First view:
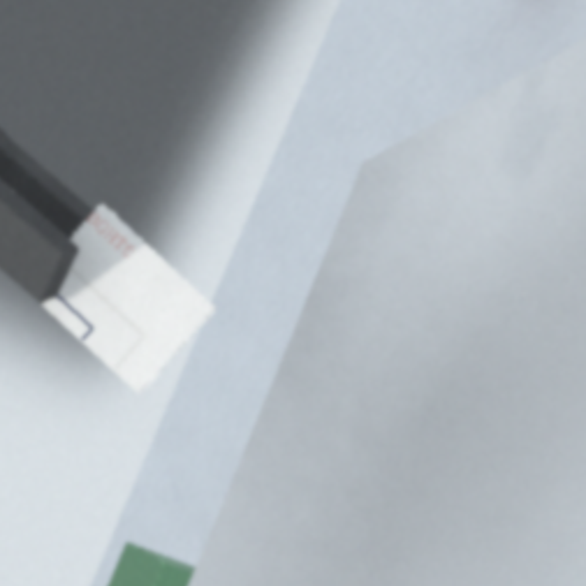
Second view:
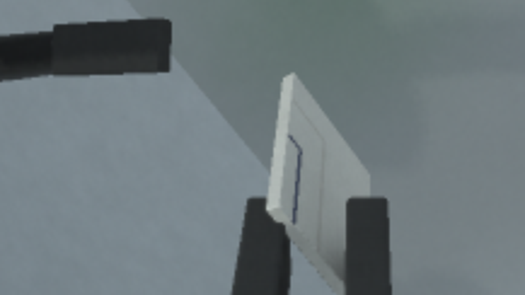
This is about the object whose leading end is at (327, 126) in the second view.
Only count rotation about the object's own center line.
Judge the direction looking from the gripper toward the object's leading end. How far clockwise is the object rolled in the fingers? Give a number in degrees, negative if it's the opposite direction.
-31
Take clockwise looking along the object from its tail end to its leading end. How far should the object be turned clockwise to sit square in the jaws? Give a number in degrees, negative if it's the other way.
31
